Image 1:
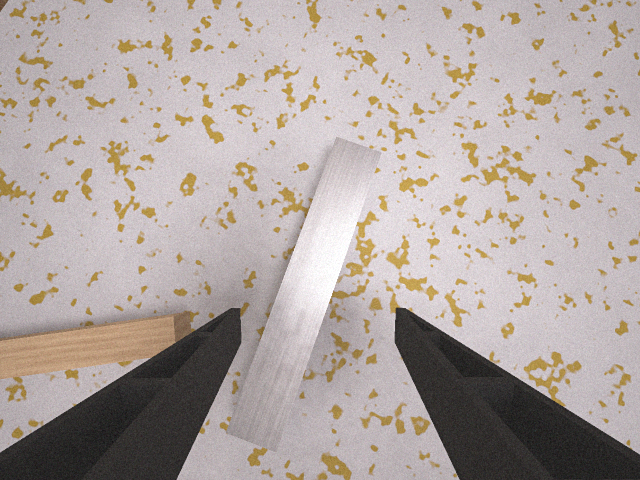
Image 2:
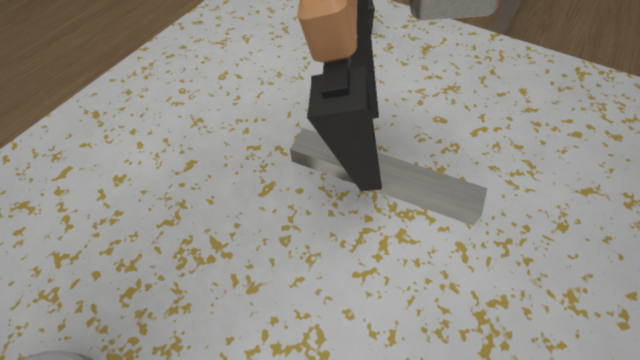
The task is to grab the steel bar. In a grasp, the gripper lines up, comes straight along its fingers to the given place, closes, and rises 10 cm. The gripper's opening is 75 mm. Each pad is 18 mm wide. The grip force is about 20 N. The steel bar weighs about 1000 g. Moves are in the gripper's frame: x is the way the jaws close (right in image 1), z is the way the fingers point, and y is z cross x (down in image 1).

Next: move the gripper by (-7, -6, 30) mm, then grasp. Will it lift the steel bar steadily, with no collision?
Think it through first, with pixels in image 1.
Open fingertips: (242, 293) and (370, 293)
Their height above the table: 28 mm
Way in: clear.
Between the pads: nothing. They close 5 mm short of it.
Answer: No.
